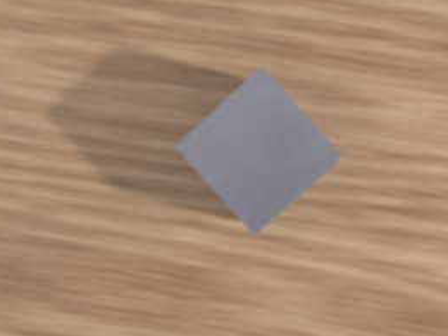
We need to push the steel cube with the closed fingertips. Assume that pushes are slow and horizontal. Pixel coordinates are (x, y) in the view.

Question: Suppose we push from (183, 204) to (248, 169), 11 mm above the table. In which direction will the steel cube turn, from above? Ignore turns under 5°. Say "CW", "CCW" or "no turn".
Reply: no turn
